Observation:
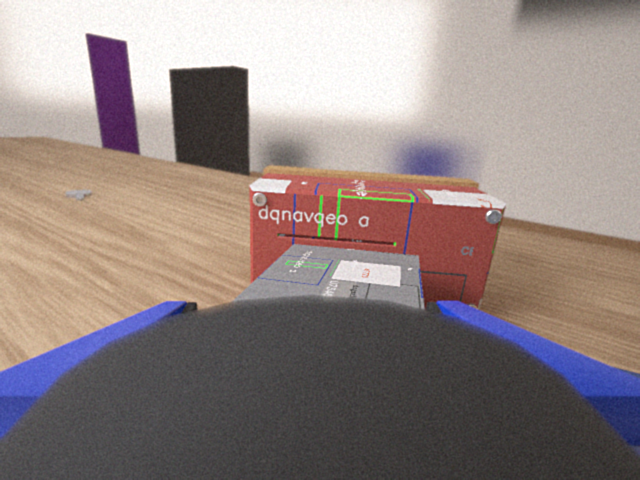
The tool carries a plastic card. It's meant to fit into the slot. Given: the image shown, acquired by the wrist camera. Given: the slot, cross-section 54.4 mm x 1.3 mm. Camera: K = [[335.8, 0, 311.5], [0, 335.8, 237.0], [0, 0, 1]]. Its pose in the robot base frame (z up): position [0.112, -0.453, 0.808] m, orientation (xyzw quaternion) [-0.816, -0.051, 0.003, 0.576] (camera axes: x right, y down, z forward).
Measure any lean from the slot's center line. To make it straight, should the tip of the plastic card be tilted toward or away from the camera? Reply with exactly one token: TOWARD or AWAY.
TOWARD
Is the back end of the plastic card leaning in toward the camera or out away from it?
toward
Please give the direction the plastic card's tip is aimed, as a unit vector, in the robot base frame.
[0.18, 0.98, -0.05]
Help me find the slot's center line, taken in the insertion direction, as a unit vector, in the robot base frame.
[0.00, 1.00, 0.00]
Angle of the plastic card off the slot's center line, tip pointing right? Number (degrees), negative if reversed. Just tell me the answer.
10
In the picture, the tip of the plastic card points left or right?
right
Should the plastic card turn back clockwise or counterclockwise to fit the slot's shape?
clockwise
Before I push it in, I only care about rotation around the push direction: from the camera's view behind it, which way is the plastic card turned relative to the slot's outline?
Counterclockwise
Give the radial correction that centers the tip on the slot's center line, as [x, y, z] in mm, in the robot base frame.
[-7.9, 0.0, -0.1]
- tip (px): (353,250)
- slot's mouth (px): (335,239)
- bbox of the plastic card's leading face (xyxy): [296, 244, 414, 257]
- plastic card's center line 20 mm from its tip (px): (345,266)
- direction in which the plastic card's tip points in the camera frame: [0.26, -0.27, 0.93]
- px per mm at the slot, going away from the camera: 2.0
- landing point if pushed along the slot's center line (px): (352,241)
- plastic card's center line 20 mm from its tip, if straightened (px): (354,269)
